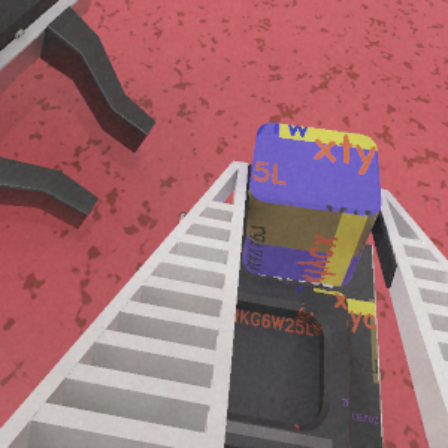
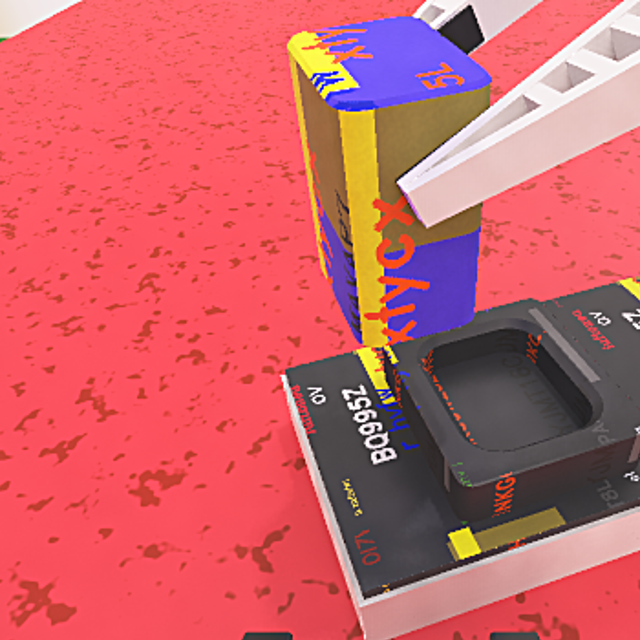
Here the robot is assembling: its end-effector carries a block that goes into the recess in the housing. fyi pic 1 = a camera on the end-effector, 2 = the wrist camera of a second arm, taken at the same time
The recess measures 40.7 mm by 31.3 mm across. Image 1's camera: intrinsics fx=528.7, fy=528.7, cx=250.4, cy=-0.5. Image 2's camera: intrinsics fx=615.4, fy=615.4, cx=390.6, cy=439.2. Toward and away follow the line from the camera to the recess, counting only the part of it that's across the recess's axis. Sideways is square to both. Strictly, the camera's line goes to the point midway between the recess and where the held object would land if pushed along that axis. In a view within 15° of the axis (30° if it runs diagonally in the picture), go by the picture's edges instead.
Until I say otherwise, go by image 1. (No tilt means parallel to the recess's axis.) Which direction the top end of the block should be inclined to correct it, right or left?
It should be inclined to the right.
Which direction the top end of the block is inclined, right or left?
It is inclined to the left.
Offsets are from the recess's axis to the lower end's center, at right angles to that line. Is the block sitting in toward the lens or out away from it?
out
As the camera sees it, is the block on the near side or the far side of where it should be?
the far side
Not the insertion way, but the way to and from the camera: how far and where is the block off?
25.7 mm too far from the camera
